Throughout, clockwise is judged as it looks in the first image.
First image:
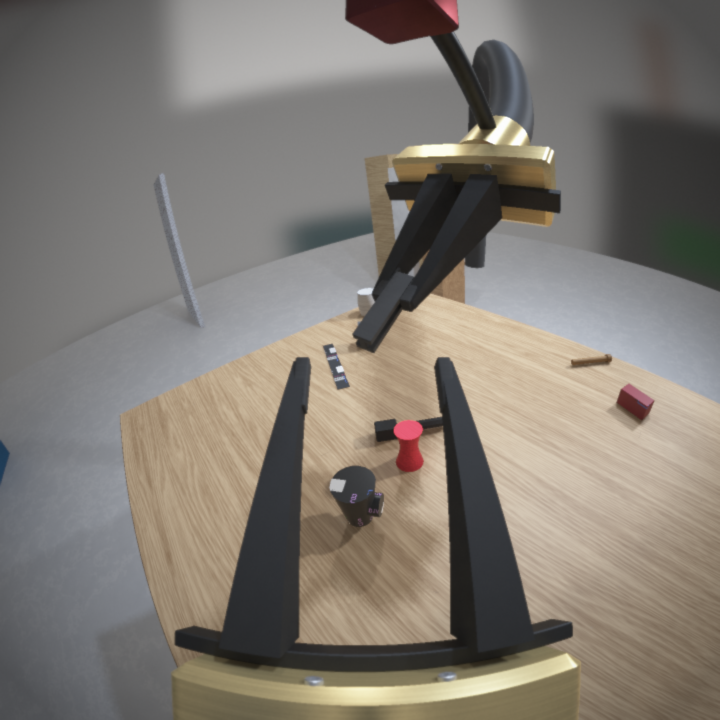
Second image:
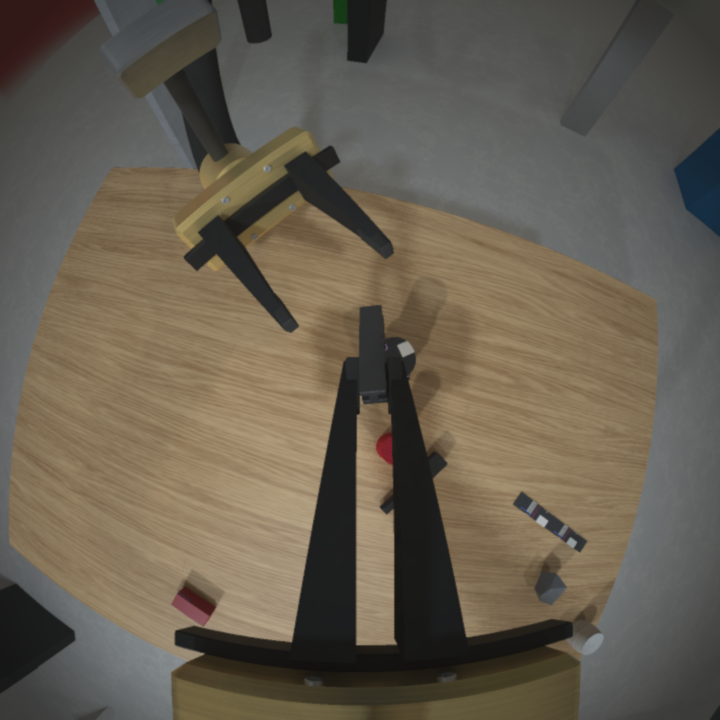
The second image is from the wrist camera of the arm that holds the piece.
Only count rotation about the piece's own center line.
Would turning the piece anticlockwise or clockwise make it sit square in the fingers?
Anticlockwise
